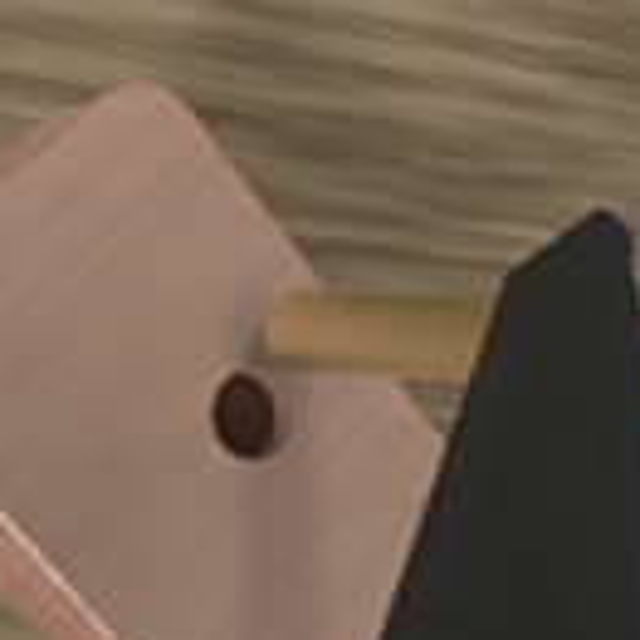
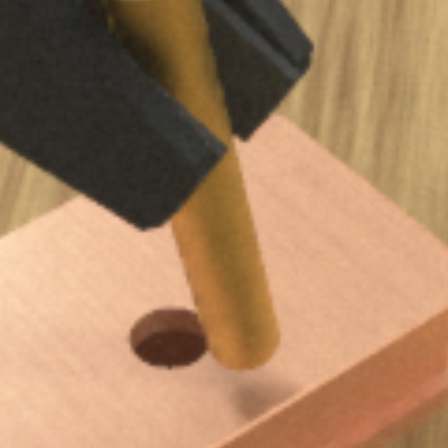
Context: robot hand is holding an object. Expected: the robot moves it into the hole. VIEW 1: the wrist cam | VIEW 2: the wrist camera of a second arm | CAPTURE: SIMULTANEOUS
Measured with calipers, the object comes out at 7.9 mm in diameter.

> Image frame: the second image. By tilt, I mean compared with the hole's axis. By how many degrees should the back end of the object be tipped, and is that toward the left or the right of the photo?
8°, toward the right.
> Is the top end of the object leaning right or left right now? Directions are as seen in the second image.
Left
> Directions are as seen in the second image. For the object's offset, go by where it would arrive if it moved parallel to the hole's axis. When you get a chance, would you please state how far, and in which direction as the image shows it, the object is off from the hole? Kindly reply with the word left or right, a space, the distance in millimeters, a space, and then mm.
right 8 mm
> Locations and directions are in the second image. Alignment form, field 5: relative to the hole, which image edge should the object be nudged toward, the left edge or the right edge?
Left edge
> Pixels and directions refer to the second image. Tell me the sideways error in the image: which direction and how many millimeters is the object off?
Right, 8 mm
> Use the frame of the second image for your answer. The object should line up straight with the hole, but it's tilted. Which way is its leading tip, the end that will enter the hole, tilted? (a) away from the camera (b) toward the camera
a
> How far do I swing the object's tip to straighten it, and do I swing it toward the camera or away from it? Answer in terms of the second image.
11°, toward the camera
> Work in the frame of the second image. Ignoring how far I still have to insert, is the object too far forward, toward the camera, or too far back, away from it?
It's too far forward.
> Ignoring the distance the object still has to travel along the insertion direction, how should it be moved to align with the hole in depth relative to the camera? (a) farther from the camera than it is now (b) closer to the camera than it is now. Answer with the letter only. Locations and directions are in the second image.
a
